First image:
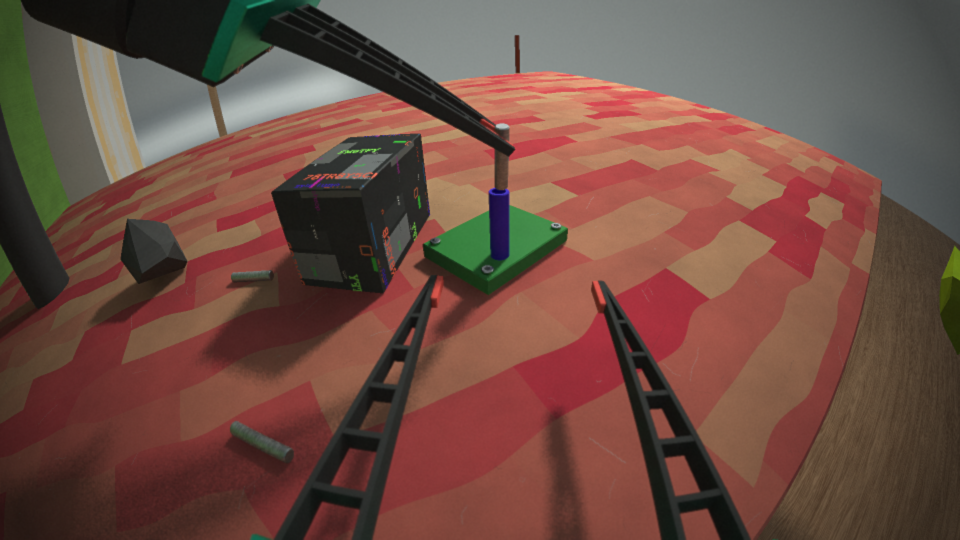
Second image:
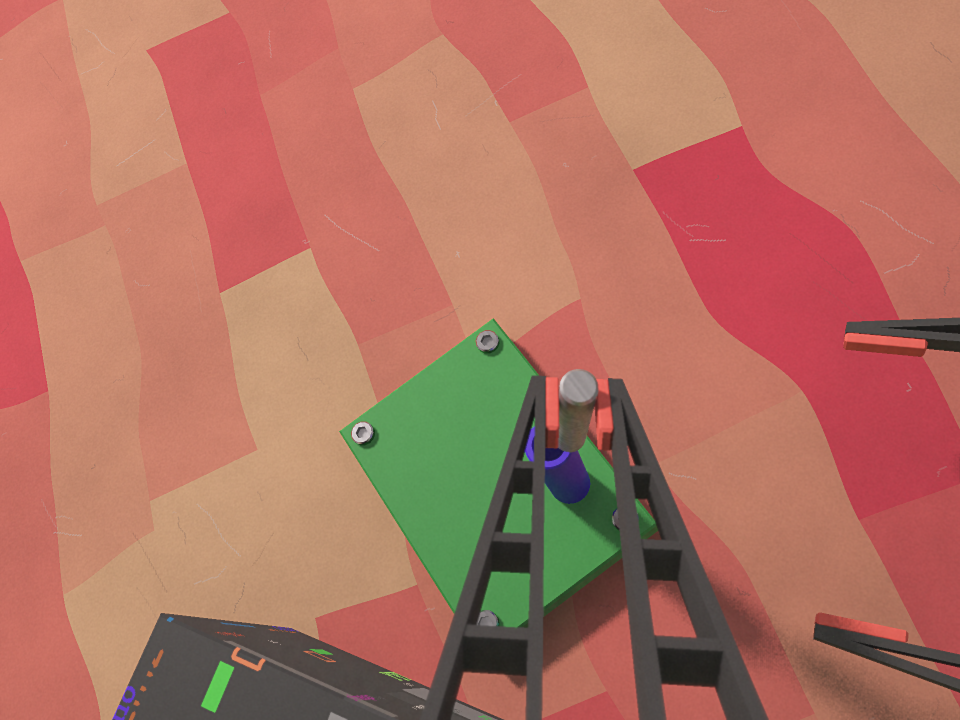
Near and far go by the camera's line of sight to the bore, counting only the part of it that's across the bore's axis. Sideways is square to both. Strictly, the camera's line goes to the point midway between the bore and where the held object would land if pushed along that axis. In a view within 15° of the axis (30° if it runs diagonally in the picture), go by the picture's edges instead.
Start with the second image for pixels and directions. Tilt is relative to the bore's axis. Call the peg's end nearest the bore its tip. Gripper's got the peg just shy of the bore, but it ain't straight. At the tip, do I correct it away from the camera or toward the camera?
Toward
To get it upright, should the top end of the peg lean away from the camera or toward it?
away
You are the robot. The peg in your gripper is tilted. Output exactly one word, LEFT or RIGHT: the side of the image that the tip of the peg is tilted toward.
LEFT
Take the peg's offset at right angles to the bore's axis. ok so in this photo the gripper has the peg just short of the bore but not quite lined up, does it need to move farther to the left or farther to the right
farther to the left
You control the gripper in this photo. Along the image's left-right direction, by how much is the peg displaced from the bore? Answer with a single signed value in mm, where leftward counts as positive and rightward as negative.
-5 mm
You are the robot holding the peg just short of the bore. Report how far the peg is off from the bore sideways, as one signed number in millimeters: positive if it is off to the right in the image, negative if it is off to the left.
+5 mm
